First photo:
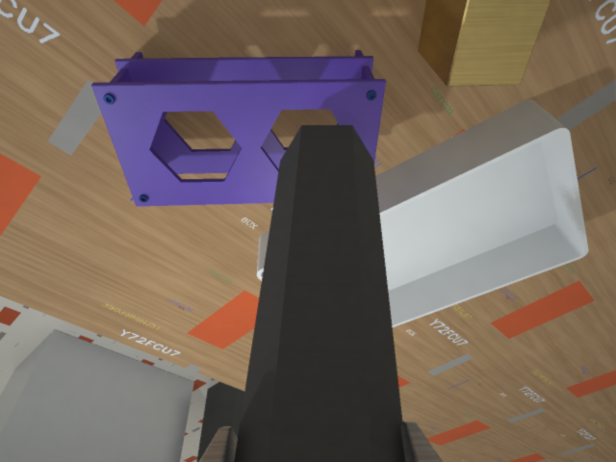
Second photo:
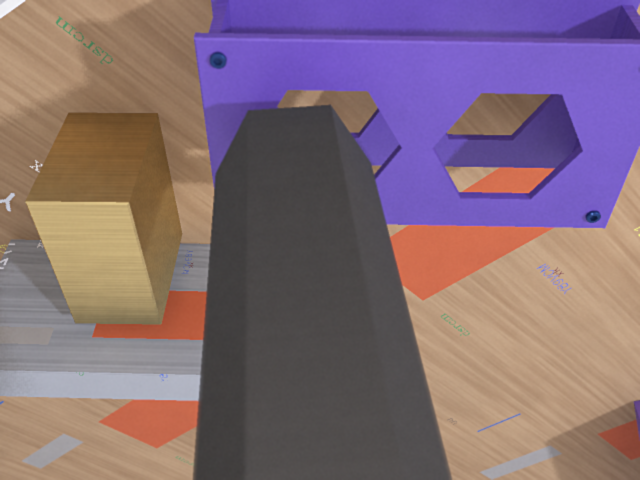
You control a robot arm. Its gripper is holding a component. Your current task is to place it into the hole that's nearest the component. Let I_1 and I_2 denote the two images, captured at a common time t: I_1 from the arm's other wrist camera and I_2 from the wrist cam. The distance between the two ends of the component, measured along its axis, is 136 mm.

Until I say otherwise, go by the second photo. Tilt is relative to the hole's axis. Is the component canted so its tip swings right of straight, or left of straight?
Left

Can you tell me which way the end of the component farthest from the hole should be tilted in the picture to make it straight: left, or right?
Left

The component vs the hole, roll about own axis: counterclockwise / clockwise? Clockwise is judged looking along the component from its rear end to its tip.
counterclockwise

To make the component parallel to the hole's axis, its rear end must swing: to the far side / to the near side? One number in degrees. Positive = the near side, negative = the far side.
-6

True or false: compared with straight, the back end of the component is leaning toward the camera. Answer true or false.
true

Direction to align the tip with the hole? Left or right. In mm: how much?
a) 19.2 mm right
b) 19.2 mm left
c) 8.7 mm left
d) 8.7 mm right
d
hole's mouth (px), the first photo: (305, 146)
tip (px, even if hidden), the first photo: (326, 159)
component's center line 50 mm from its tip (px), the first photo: (324, 247)
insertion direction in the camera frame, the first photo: [-0.05, -0.67, 0.74]
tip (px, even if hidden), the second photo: (293, 165)
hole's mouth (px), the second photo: (326, 146)
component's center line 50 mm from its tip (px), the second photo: (305, 296)
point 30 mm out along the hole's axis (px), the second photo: (325, 222)
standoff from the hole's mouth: 9.4 mm
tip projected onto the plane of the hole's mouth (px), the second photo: (294, 144)
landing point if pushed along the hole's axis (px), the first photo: (325, 148)

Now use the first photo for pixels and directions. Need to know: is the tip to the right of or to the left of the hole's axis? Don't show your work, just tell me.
right

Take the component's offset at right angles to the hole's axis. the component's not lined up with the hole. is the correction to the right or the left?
to the left
